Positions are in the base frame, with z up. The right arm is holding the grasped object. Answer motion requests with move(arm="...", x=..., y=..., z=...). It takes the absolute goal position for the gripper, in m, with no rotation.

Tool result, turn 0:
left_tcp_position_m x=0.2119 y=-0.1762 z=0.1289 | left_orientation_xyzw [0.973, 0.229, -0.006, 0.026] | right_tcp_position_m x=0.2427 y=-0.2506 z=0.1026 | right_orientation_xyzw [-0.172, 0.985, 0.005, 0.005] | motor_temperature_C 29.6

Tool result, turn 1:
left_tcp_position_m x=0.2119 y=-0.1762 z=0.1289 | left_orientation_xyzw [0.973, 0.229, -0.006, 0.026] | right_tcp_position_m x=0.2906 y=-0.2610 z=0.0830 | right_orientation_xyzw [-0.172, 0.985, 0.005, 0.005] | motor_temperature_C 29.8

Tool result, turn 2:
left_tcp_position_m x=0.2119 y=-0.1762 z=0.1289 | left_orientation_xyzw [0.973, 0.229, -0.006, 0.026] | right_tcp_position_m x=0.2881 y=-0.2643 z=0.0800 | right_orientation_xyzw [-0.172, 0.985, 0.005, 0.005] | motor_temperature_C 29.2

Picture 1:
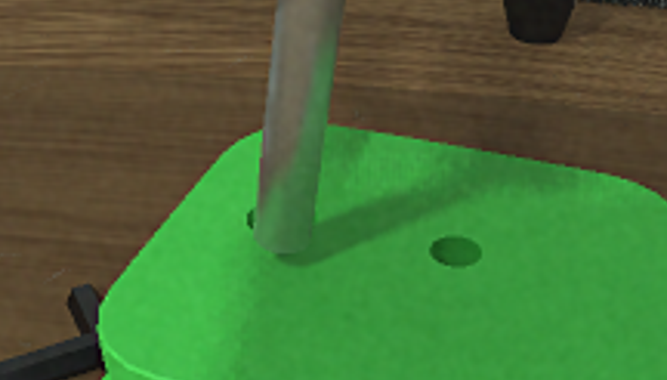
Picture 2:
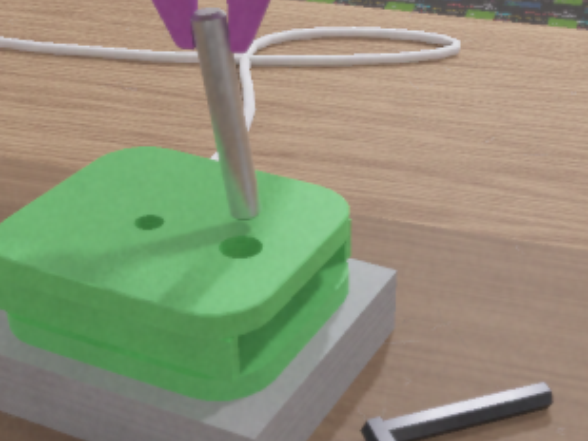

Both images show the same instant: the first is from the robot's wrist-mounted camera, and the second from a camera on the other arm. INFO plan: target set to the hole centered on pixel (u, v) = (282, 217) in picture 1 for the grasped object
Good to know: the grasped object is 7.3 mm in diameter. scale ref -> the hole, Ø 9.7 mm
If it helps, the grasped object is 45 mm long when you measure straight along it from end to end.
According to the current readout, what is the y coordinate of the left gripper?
-0.1762

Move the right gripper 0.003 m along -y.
move(arm="right", x=0.2881, y=-0.2673, z=0.0800)

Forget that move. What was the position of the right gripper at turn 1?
x=0.2906 y=-0.2610 z=0.0830
